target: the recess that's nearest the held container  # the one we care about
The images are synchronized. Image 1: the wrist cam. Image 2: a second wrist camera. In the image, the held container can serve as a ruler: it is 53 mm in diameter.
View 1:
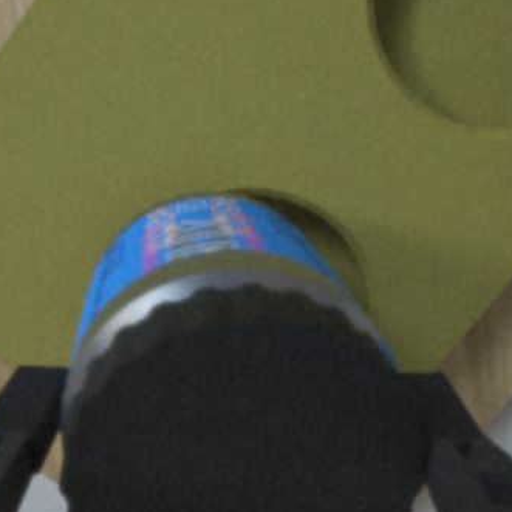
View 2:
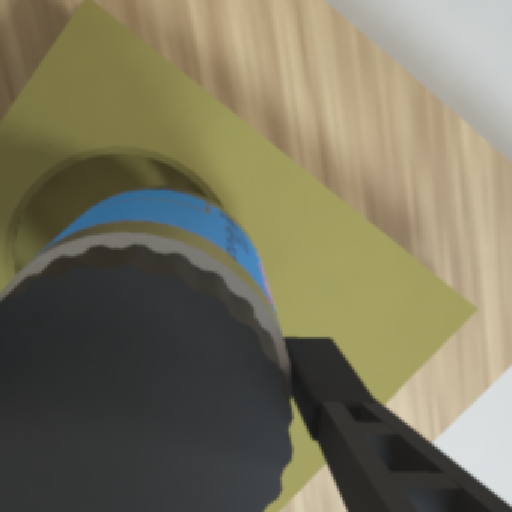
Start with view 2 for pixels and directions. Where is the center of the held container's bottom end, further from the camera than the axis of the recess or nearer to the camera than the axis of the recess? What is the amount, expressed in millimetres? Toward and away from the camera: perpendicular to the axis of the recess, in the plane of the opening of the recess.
4.6 mm further
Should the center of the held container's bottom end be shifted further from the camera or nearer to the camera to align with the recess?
Nearer
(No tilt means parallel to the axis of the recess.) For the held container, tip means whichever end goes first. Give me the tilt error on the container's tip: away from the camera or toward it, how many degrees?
Away from the camera, 2.3°
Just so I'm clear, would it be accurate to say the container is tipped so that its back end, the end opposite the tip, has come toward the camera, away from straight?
Yes
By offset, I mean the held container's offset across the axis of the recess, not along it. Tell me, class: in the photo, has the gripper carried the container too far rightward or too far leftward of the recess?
It has carried it too far rightward.
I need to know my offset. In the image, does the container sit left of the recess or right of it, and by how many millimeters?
Right of it, 9.7 mm
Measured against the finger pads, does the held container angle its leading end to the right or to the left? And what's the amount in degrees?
6.6° right
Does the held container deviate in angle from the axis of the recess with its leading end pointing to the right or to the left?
Right
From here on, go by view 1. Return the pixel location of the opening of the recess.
x=250, y=316
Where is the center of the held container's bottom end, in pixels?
x=208, y=306
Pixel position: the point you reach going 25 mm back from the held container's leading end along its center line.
x=218, y=352
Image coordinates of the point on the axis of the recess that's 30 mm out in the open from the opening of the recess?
x=253, y=367
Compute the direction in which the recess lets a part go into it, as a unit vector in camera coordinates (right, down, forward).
[0.01, -0.29, 0.96]
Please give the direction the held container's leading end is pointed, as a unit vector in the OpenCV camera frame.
[-0.11, -0.32, 0.94]
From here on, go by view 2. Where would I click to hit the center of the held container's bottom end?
x=157, y=289
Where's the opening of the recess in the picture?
x=120, y=263
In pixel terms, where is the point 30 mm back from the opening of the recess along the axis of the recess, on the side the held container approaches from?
x=115, y=305
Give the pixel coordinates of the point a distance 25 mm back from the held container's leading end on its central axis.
x=147, y=324
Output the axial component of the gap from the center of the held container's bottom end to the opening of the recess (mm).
6.7
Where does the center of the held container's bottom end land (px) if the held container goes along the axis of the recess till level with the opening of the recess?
x=157, y=280
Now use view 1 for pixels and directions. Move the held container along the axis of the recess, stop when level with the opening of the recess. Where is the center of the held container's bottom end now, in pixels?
x=209, y=297
